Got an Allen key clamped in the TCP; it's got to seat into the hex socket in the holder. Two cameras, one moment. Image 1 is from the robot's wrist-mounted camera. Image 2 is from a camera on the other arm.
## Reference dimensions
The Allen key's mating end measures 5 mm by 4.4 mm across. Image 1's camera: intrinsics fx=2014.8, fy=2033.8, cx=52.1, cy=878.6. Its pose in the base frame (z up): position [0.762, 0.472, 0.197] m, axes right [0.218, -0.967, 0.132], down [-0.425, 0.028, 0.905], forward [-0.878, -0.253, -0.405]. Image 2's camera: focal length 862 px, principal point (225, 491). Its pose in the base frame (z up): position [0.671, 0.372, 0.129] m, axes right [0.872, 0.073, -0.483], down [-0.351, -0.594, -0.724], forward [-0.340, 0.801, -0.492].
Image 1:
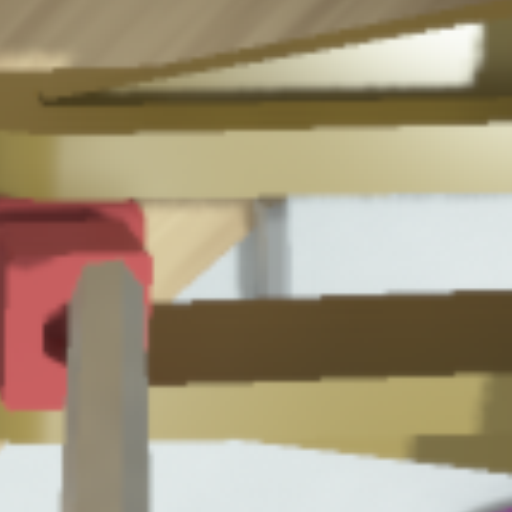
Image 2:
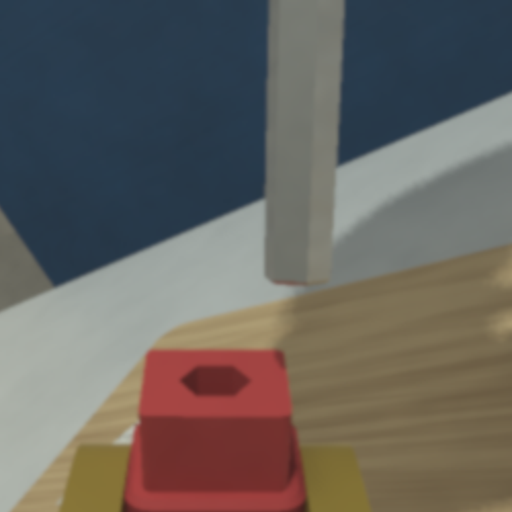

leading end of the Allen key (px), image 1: (107, 292)
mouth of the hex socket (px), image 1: (77, 333)
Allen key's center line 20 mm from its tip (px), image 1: (106, 411)
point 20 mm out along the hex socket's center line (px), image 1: (148, 448)
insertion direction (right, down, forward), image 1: [-0.22, -0.58, 0.78]
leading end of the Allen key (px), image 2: (296, 281)
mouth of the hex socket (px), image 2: (215, 380)
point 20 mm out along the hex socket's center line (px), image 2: (215, 110)
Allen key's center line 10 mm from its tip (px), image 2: (301, 134)
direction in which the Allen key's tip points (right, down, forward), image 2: [0.00, 0.93, 0.38]
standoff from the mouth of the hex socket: 8.2 mm
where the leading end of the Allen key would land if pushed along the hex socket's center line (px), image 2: (291, 379)
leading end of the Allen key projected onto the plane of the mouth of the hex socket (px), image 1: (79, 250)
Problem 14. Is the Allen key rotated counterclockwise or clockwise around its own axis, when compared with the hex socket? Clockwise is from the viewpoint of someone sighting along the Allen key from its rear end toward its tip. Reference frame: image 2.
clockwise
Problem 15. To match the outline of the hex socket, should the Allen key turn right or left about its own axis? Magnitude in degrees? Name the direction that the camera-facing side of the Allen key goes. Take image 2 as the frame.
18 degrees right
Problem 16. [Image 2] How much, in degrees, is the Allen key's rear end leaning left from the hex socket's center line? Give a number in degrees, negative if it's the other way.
+1
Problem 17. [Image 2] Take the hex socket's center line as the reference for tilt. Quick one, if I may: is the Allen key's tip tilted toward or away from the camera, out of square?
Toward
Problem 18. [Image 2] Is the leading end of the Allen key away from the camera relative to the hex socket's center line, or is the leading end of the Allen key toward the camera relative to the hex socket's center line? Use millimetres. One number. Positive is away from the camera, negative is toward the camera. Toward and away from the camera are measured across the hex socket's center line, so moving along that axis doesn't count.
+0.5
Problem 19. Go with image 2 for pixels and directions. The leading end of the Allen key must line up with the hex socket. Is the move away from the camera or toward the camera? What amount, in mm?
0.5 mm toward
